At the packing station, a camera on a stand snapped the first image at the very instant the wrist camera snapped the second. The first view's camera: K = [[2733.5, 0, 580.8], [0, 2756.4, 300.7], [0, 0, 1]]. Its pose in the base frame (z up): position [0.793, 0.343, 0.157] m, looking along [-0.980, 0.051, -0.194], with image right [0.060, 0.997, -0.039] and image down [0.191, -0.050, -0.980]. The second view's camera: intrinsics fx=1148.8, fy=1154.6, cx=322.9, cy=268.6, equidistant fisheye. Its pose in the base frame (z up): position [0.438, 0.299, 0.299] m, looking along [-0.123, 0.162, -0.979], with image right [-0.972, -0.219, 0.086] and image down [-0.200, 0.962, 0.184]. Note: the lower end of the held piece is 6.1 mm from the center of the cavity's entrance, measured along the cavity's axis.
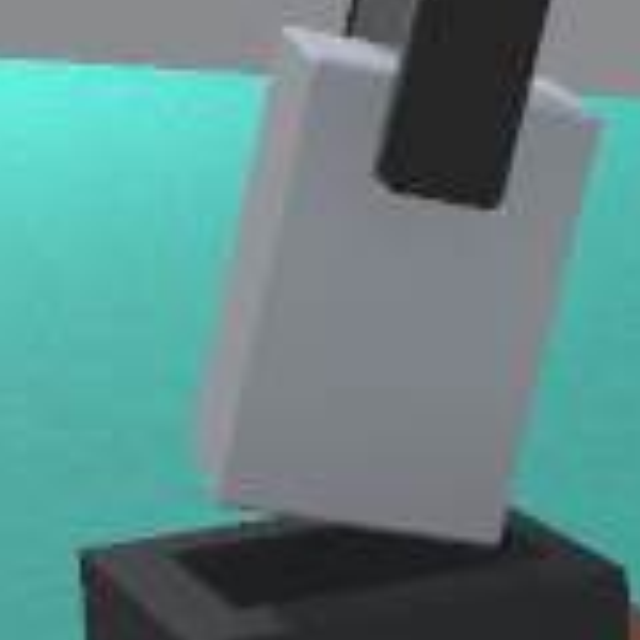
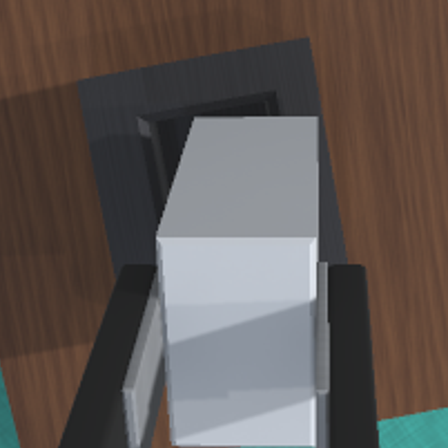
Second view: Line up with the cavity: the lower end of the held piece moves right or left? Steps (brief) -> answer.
Leading end at (258, 204), cavity at (224, 204)
Gap along the axis ≈ 6.1 mm
Pushed straight in, it lands at (257, 201)
Its miss has a component of 32.6 px right
Scale that way ≈ 4.61 px/mm
Offset = 32.6 / 4.61 = 7.1 mm
=> Left
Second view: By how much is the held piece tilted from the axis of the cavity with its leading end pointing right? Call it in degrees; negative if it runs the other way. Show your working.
Leading end at (258, 204)
50 mm back along its center line: (243, 317)
If it were straight, that would be at (267, 243)
The difference has a component of 24.4 px left
At about 5.86 px/mm, that's 24.4 / 5.86 = 4.2 mm
Its back end leans asin(4.2 / 50) = 5° that way, so its leading end points right
=> 5
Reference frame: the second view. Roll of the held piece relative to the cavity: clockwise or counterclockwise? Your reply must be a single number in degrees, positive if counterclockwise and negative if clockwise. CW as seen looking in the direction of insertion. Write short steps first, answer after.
Across its leading end, its midline runs from (203, 205) to (313, 204)
Matched to the cavity, that would run from (204, 213) to (312, 196)
So it's rolled about 9° clockwise
=> -9
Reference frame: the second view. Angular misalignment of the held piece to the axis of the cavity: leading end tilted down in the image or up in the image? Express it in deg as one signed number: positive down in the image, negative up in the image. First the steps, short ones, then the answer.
Leading end at (258, 204)
50 mm back along its center line: (243, 317)
If it were straight, that would be at (267, 243)
The difference has a component of 76.1 px down in the image
At about 5.78 px/mm, that's 76.1 / 5.78 = 13.2 mm
Its back end leans asin(13.2 / 50) = 15° that way, so its leading end points up in the image
=> -15
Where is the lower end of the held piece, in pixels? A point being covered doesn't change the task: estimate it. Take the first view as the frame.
(340, 498)
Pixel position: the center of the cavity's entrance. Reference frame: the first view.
(357, 554)
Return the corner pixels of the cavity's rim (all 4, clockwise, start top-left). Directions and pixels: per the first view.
(185, 554), (455, 509), (532, 553), (247, 603)
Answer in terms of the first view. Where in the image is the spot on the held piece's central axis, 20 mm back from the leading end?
(372, 361)
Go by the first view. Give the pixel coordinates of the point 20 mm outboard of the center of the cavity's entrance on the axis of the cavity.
(349, 411)
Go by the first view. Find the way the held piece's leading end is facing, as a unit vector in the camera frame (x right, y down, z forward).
[-0.24, 0.95, 0.20]
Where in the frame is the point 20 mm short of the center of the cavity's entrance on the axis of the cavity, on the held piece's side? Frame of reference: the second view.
(224, 217)
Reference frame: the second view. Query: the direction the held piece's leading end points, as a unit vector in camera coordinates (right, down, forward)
[0.00, -0.44, 0.90]
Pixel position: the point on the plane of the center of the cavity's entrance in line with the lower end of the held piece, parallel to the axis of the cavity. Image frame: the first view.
(342, 541)
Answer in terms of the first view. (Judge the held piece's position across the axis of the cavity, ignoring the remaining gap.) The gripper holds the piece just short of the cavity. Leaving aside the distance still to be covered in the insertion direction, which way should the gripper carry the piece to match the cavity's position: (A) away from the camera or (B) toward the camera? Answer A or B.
B
